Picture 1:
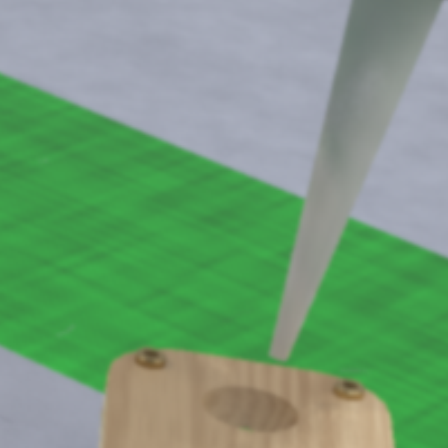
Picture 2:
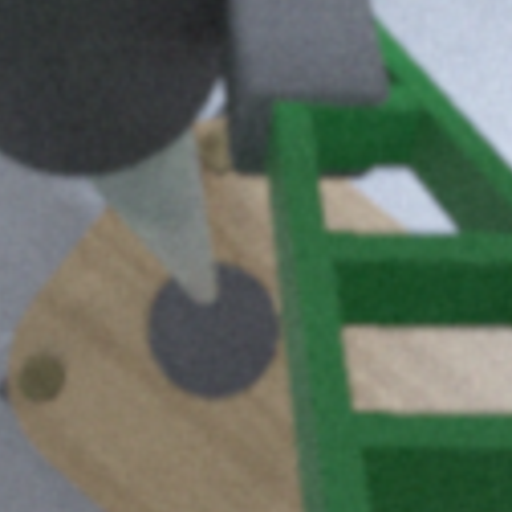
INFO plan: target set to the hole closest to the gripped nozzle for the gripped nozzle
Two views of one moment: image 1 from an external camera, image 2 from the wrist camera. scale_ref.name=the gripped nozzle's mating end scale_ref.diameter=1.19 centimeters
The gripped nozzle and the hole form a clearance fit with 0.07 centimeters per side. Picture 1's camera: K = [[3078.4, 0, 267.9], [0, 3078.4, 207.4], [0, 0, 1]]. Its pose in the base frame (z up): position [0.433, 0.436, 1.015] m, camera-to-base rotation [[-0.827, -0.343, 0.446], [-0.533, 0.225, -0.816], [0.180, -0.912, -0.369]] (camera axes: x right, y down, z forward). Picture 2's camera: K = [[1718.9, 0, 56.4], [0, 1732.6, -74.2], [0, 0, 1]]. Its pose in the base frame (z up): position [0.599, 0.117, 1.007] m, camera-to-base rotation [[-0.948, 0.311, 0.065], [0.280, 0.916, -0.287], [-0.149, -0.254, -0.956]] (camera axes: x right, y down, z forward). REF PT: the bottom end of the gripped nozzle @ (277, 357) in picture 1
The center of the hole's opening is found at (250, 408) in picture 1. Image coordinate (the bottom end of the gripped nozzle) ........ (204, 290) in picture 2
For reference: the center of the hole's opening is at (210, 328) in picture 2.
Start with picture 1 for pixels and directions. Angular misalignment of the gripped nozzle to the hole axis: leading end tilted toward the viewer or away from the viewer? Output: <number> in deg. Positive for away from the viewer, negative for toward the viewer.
-13
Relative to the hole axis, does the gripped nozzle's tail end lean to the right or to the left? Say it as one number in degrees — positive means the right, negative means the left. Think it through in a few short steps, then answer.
Leading end at (277, 357)
30 mm back along its center line: (348, 144)
If it were straight, that would be at (319, 150)
The difference has a component of 27.2 px to the right
At about 7.66 px/mm, that's 27.2 / 7.66 = 3.6 mm
Its tail end leans asin(3.6 / 30) = 7° that way, so its leading end points to the left
So: 7
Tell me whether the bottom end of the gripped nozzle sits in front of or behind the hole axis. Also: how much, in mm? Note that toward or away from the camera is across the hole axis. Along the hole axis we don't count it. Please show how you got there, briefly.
Leading end at (277, 357), hole at (250, 408)
Gap along the axis ≈ 7.1 mm
Pushed straight in, it lands at (268, 405)
Its miss has a component of 7.1 px away from the viewer
Scale that way ≈ 3.21 px/mm
Offset = 7.1 / 3.21 = 2.2 mm
So: 2.2 mm behind
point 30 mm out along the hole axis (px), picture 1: (291, 203)
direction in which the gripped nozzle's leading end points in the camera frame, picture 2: [0.21, 0.48, 0.85]
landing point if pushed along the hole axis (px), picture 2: (209, 294)
